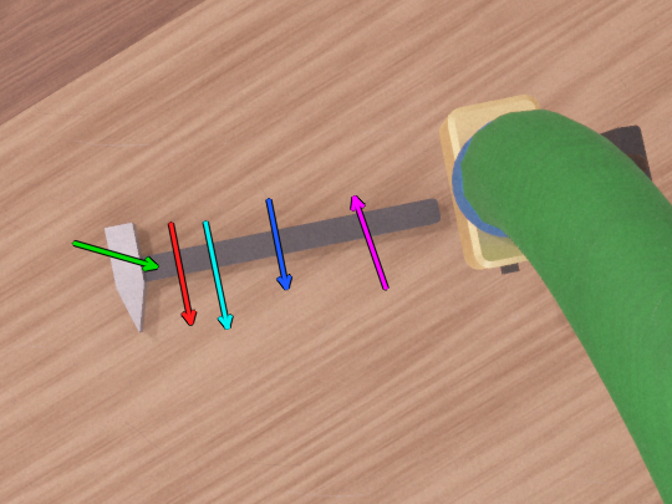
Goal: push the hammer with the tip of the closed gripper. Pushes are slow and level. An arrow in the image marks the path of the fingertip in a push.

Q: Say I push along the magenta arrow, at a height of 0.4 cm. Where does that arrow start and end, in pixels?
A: From (385, 287) to (354, 198)

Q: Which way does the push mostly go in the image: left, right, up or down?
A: up

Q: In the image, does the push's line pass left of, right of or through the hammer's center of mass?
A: Right of it

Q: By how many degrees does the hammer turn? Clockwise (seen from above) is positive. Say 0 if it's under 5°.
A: -14
